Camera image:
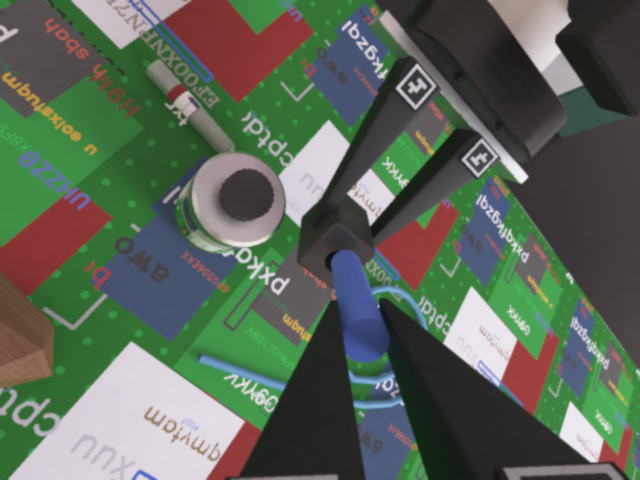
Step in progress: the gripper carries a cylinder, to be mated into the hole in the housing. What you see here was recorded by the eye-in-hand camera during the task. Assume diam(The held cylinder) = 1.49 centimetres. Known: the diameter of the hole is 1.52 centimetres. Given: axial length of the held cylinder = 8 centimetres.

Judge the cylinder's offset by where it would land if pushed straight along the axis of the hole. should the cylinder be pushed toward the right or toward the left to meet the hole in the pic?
toward the left
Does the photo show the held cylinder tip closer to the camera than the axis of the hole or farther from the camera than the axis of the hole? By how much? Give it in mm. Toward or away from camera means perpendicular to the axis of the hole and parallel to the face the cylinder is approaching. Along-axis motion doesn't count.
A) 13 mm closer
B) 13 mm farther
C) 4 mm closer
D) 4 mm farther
C
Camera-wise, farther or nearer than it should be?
Nearer
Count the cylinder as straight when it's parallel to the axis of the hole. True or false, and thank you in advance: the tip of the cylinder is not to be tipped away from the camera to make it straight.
True
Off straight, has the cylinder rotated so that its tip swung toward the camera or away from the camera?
Away from the camera
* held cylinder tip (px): (345, 263)
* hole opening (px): (338, 262)
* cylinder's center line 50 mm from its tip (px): (355, 301)
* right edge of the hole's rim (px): (352, 261)
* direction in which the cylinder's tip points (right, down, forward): [-0.01, -0.23, 0.97]
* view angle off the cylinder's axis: 17.7°
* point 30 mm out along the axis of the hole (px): (340, 298)
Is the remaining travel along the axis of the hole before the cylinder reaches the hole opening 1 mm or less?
no
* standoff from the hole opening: 7 mm
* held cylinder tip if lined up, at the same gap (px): (338, 270)
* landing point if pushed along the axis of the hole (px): (344, 255)
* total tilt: 18.2°
